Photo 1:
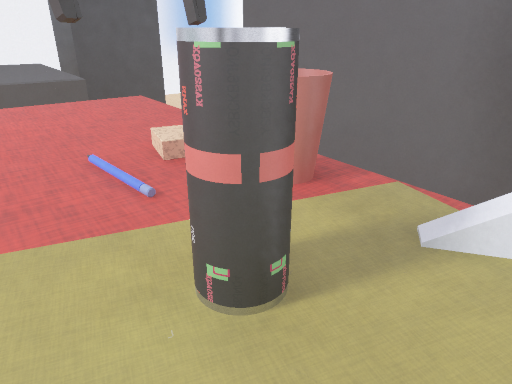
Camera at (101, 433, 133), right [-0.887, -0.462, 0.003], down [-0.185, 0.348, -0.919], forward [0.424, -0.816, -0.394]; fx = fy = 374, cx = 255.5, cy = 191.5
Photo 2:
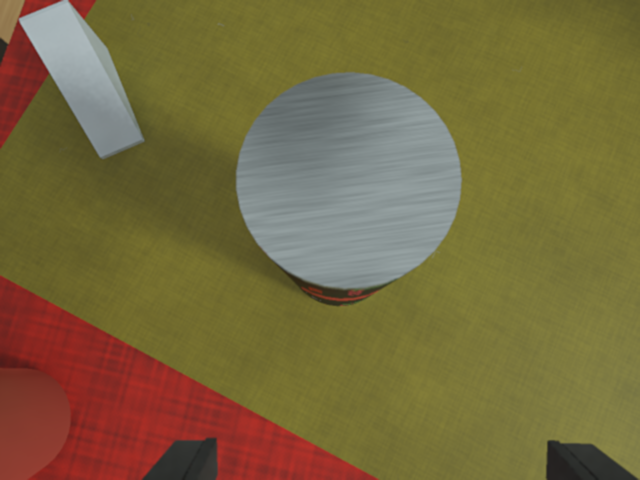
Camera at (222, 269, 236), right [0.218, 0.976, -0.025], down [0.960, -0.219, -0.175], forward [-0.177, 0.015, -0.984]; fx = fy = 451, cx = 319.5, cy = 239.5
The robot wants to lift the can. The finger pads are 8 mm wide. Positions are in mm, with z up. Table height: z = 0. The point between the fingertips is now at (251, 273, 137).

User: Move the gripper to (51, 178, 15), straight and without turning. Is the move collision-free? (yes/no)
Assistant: no

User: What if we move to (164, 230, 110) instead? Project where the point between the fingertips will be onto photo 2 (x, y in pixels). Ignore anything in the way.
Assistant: (160, 158)

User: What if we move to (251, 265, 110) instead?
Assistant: (339, 433)
